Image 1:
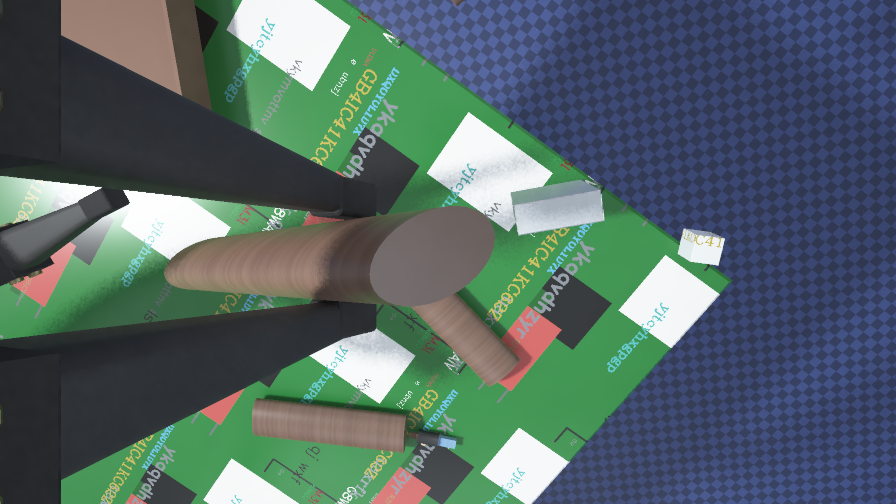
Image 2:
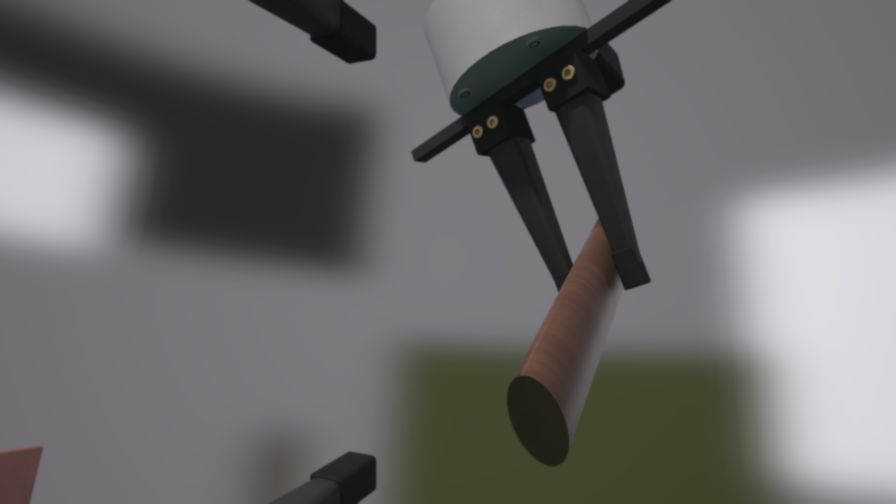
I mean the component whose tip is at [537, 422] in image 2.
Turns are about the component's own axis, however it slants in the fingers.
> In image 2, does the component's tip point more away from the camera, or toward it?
toward
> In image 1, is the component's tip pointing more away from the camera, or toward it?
away
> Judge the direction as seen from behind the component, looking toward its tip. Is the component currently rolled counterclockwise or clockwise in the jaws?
counterclockwise
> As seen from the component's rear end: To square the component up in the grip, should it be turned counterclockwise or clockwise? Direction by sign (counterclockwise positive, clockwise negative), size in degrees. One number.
-18
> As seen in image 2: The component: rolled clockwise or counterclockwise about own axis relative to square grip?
clockwise
